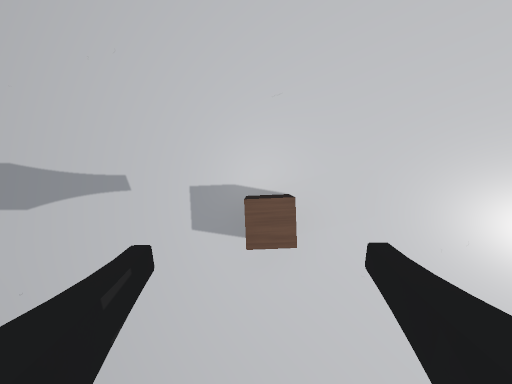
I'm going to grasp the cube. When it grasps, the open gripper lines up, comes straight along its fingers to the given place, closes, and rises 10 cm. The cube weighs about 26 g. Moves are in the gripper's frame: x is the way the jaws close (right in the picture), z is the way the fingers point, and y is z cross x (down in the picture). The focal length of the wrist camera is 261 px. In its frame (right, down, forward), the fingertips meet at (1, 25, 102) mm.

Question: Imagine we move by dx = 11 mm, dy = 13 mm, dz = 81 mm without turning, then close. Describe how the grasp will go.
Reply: It's held firmly, and lifts cleanly.

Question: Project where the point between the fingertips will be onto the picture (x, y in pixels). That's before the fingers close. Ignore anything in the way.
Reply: (273, 208)

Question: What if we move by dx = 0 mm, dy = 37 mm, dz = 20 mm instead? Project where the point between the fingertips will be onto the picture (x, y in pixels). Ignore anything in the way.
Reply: (260, 299)

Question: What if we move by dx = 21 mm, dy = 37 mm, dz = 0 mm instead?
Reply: (307, 328)
